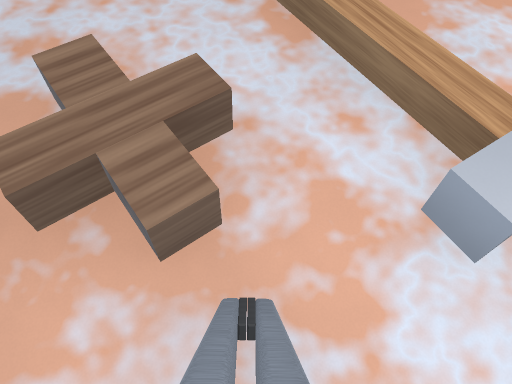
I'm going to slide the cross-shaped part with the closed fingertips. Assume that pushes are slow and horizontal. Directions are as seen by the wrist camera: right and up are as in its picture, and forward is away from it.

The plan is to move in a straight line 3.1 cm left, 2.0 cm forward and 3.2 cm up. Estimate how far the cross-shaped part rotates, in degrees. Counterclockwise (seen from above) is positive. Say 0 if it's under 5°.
0
